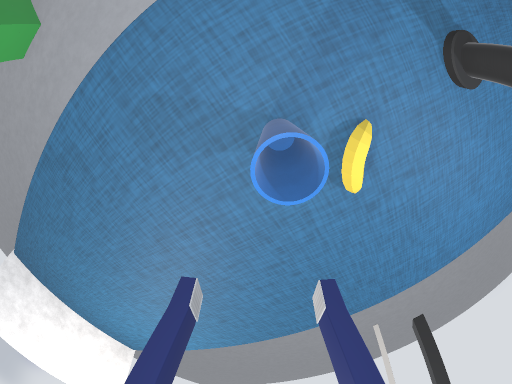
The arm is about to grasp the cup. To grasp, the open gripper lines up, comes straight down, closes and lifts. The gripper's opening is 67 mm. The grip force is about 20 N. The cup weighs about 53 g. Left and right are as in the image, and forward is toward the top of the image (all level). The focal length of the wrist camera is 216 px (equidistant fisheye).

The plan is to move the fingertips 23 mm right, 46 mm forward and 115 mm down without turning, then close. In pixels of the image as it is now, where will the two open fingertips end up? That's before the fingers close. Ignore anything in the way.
(248, 146) and (321, 148)

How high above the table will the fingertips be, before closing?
63 mm

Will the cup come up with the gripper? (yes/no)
yes
